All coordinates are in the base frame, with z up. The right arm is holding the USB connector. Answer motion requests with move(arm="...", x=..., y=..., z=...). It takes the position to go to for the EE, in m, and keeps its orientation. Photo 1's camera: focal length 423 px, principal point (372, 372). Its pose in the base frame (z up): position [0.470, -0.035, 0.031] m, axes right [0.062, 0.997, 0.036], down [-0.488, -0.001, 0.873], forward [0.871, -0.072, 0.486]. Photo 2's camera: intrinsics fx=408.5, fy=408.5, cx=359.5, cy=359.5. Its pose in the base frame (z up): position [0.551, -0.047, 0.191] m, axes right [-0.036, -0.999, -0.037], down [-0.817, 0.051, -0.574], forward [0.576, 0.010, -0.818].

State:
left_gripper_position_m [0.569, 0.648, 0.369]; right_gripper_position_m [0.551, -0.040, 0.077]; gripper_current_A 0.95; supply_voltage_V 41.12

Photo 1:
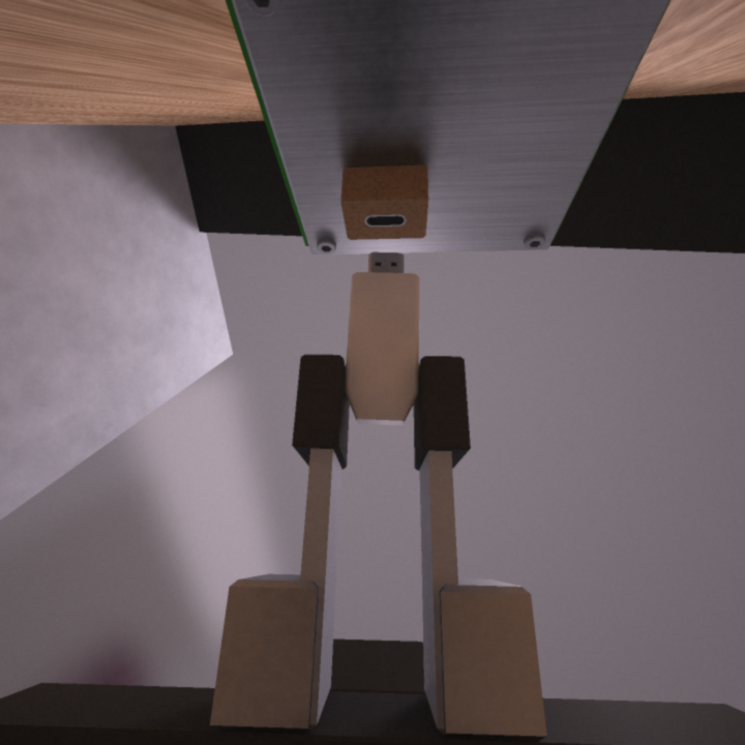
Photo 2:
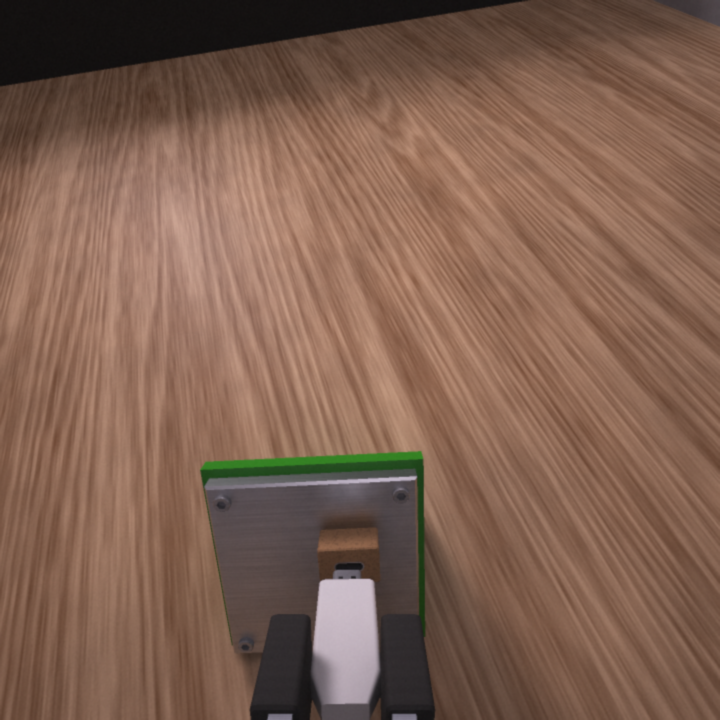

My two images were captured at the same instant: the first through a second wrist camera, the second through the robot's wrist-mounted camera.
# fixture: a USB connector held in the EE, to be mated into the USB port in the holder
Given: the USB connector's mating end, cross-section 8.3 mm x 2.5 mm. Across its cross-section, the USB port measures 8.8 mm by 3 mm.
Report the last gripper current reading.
0.95 A
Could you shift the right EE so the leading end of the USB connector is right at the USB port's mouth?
move(arm="right", x=0.554, y=-0.040, z=0.070)
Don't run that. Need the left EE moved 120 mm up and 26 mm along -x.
move(arm="left", x=0.543, y=0.648, z=0.489)
